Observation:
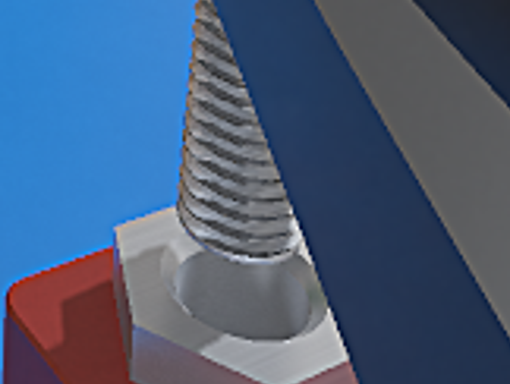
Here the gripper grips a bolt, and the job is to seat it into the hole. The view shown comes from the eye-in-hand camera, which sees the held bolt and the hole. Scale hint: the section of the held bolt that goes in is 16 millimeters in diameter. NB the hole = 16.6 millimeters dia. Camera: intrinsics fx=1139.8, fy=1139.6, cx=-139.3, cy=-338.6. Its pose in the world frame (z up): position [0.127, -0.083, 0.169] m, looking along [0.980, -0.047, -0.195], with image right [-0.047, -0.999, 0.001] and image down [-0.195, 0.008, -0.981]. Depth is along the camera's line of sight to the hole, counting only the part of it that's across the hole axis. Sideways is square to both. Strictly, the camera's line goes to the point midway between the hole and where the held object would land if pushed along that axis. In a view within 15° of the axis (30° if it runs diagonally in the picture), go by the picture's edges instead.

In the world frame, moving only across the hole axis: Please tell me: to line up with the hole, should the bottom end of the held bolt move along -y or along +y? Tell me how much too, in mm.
+y, 0.1 mm

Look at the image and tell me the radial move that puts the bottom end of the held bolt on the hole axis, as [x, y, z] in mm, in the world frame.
[-2.8, 0.1, 0.0]

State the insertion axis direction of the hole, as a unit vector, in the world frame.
[0.00, 0.00, -1.00]

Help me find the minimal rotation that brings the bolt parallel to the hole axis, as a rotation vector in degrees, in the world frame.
[-1, 1, 0]

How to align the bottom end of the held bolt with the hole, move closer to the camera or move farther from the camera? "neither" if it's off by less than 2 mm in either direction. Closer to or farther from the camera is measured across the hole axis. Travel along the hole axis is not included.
Closer

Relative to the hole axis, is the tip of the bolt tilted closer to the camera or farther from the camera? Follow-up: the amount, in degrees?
Farther, 1°

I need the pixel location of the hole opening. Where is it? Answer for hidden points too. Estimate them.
(242, 279)

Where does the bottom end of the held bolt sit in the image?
(238, 224)

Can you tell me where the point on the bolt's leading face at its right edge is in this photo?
(298, 238)

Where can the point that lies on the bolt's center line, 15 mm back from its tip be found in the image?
(249, 120)

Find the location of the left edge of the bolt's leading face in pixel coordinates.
(180, 209)

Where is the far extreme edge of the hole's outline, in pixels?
(245, 238)

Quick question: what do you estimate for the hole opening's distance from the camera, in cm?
17.3 cm

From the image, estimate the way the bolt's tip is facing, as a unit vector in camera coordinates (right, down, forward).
[-0.02, 0.98, 0.22]

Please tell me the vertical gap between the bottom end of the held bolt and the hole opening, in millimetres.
5.9 mm

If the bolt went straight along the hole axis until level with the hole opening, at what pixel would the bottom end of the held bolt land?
(235, 264)
